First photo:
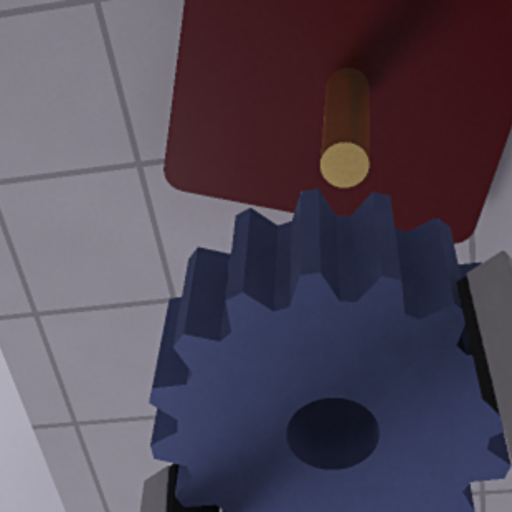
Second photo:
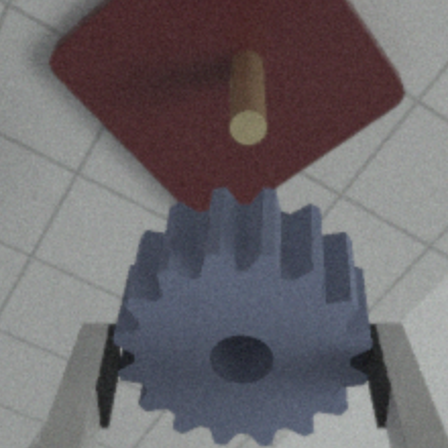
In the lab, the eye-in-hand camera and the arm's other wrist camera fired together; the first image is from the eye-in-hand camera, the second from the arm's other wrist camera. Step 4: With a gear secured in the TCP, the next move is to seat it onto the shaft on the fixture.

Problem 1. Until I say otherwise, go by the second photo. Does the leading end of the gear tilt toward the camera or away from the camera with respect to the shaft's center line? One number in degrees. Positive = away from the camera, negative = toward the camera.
0.8
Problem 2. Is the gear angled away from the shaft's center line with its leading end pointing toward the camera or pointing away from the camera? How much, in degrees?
0.8° away
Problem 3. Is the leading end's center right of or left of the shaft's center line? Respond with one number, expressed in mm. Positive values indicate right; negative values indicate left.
-1.3
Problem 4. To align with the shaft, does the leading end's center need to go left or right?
right
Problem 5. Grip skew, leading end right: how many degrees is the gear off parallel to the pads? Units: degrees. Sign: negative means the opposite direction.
2.6
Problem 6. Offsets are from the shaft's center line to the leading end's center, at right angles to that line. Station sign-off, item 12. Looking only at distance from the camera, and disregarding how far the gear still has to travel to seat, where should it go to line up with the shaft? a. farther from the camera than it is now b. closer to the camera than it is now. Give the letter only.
b
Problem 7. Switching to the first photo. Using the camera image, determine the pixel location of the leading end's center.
x=330, y=341
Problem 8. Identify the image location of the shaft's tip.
x=344, y=165
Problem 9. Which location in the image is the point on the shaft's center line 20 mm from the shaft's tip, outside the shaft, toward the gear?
x=342, y=215
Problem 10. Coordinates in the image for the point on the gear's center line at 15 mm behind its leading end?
x=331, y=403
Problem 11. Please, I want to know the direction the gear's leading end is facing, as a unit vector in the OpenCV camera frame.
[0.04, -0.64, 0.77]
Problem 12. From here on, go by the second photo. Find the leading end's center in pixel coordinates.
x=245, y=289
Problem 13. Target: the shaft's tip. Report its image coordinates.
x=248, y=128
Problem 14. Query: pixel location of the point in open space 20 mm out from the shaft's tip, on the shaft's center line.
x=249, y=167
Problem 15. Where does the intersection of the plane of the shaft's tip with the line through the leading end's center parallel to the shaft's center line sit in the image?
x=243, y=139
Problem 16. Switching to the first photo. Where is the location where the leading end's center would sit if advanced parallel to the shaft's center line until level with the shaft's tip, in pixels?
x=339, y=150
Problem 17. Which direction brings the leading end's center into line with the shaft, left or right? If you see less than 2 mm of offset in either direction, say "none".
none
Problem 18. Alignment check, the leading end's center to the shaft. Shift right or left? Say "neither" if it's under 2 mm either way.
neither
